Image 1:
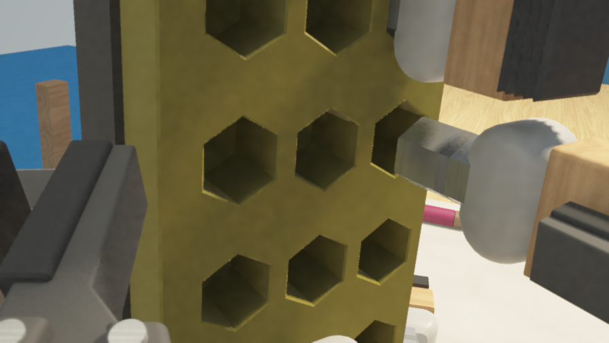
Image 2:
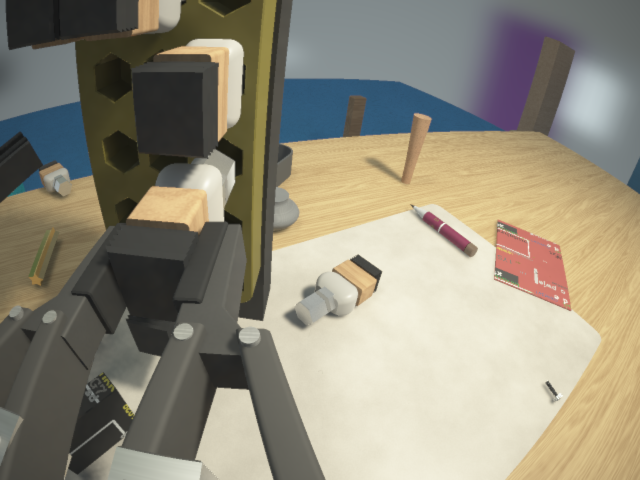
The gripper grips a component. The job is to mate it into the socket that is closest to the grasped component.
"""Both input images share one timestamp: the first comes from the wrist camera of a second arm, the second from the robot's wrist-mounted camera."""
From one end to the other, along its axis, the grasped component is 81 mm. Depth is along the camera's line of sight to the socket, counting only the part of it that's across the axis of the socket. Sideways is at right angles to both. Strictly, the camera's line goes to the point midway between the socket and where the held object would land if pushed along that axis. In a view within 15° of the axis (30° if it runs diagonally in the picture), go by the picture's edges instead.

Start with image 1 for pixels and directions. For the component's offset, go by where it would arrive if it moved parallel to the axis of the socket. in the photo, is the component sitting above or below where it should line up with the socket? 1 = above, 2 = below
2

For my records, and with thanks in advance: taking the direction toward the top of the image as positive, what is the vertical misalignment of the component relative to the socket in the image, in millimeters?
-1 mm

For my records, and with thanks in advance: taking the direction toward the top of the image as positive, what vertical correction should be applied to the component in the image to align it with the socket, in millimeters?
+1 mm

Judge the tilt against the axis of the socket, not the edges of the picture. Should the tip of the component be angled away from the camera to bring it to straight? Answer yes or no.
yes

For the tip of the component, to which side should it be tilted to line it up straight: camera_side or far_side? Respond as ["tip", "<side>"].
["tip", "far_side"]
